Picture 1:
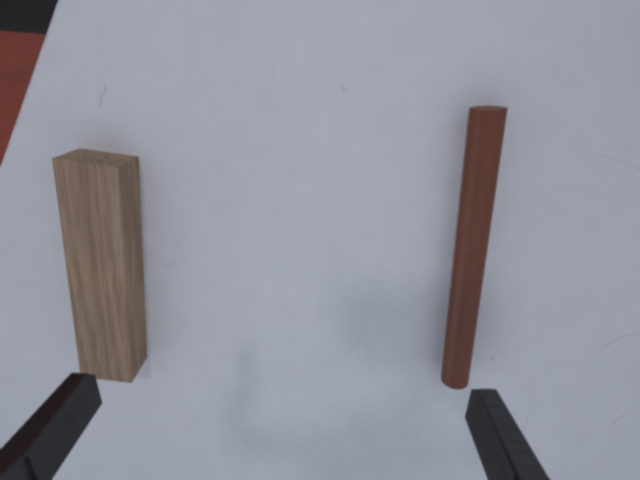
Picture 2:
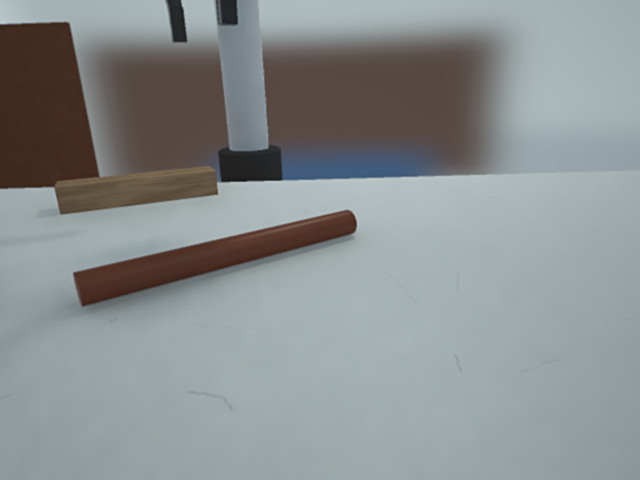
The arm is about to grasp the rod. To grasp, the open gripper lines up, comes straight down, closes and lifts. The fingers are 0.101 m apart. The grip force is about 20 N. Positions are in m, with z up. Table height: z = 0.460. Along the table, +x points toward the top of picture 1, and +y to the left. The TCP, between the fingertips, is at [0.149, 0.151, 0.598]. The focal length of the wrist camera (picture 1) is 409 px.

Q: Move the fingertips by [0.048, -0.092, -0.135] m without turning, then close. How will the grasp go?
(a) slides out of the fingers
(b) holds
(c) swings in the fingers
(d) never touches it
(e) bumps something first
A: b

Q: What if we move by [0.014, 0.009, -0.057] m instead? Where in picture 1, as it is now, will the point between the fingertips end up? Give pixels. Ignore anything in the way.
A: [272, 256]

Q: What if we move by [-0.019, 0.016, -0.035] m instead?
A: [251, 361]

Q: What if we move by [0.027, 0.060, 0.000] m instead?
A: [40, 310]

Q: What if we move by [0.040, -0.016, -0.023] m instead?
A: [343, 227]
